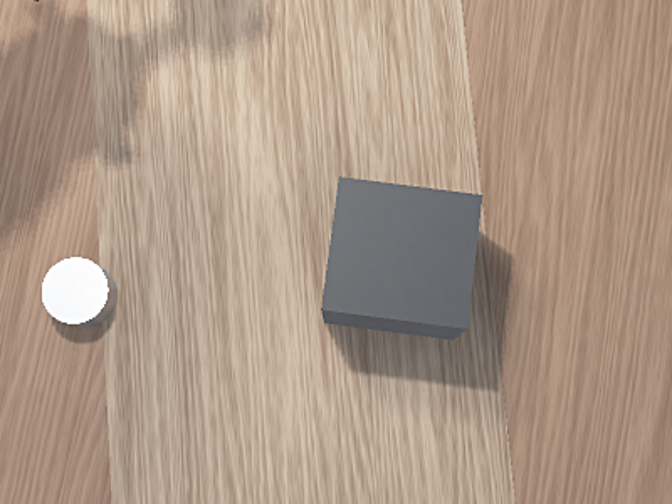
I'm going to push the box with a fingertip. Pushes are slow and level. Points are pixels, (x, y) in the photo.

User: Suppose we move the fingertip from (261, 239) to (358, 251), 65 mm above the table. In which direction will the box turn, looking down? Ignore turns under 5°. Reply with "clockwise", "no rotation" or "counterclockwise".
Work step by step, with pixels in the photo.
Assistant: In the photo, it goes mostly right.
The center of mass is at (399, 262). Projected to the push's height, it's at (401, 254).
The push's line passes through the center of mass.
Pushing right, through the center of mass, slides it with almost no turn.
Answer: no rotation
